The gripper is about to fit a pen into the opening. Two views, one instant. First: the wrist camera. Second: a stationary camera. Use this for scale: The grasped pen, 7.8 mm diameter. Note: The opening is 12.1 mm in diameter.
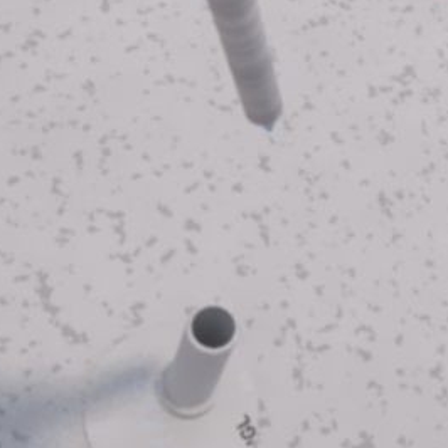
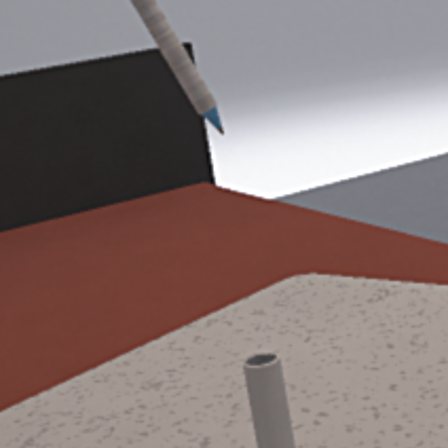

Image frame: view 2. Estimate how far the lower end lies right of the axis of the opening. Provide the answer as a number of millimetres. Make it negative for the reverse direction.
0.4
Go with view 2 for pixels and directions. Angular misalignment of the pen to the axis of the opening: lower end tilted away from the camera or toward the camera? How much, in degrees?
away, 2°
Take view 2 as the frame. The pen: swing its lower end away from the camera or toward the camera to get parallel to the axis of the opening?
toward
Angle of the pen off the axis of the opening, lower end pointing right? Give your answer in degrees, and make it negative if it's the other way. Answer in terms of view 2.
21
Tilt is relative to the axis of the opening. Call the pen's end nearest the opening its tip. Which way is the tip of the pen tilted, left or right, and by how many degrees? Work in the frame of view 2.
Right, 21 degrees
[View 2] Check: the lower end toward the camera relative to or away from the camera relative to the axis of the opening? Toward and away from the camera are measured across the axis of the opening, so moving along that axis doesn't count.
away
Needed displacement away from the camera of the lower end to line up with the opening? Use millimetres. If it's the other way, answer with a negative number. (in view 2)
-6.7
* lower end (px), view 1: [270, 130]
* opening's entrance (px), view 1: [213, 327]
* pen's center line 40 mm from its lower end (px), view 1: [243, 38]
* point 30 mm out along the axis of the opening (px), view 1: [233, 278]
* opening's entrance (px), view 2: [261, 359]
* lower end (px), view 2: [223, 134]
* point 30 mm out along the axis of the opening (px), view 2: [248, 284]
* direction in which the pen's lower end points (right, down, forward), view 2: [0.48, 0.84, 0.23]
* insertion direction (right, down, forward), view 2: [0.15, 0.97, 0.17]
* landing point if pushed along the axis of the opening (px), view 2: [261, 353]
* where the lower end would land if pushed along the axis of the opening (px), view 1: [205, 304]
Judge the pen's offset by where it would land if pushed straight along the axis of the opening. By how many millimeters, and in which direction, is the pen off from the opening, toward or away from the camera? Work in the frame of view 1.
5.2 mm away from the camera
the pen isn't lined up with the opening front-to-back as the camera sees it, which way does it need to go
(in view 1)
forward, toward the camera
